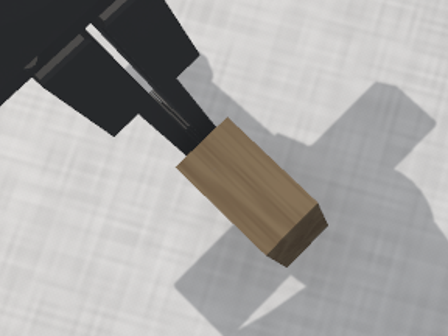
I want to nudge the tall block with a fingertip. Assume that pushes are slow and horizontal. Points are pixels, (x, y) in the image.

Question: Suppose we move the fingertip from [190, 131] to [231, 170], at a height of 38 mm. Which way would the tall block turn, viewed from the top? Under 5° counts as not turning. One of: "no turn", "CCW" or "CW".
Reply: no turn
